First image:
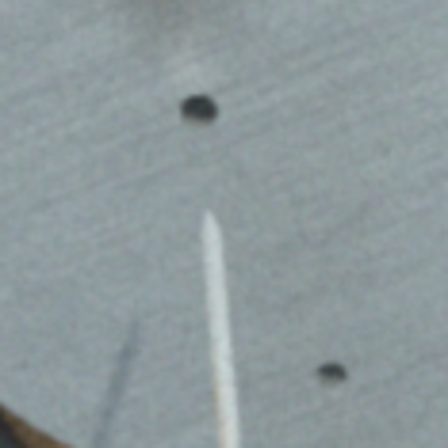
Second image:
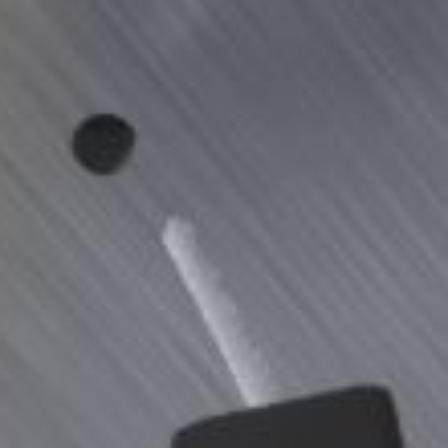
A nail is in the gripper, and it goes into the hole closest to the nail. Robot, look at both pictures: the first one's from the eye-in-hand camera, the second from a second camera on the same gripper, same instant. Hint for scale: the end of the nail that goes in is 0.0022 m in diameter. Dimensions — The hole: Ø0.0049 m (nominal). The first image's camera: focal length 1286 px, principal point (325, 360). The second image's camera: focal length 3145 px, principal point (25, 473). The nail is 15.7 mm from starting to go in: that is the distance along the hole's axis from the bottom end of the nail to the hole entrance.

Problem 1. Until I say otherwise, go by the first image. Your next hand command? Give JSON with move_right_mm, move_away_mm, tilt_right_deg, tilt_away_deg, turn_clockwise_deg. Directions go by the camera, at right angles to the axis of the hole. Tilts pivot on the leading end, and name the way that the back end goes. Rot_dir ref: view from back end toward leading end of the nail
{"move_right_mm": 0.2, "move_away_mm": -4.9, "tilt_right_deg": 1, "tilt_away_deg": -11, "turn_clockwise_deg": 0}
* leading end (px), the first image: (208, 212)
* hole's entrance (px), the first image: (198, 111)
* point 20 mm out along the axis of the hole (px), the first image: (208, 195)
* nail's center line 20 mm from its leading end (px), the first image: (220, 339)
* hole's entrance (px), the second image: (104, 144)
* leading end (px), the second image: (170, 218)
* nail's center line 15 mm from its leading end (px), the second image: (216, 305)
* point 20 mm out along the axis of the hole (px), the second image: (101, 263)
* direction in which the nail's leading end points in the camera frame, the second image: [-0.16, -0.45, 0.88]
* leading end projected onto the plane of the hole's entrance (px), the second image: (169, 126)
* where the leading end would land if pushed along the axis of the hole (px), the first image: (201, 146)
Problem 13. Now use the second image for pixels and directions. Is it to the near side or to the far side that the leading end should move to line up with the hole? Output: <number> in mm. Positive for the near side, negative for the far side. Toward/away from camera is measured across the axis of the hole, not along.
-1.5
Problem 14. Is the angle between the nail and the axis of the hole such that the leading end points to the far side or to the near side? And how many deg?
3° to the far side
